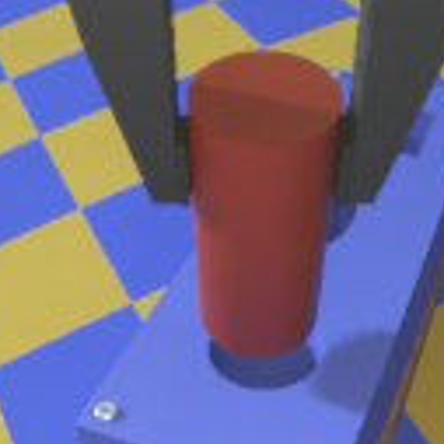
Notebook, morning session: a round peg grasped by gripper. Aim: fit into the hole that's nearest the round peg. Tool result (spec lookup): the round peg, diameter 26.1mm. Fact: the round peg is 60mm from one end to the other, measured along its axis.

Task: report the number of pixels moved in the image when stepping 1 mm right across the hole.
4.3
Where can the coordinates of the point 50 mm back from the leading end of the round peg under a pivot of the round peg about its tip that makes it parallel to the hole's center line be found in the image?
(250,110)
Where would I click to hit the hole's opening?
(266,346)
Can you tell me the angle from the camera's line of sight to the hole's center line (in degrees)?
44.0 deg
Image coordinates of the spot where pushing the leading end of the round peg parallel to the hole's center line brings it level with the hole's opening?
(260,347)
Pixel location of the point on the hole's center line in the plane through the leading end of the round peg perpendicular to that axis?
(264,308)
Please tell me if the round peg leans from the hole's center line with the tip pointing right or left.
left
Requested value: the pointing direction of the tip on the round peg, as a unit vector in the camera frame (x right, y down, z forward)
[0.00, 0.54, 0.84]
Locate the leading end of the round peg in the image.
(259,309)
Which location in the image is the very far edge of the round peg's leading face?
(257,264)
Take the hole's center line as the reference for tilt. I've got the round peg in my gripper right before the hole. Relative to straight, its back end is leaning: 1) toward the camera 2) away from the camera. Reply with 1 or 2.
1
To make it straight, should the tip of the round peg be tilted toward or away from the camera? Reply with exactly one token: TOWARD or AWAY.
TOWARD
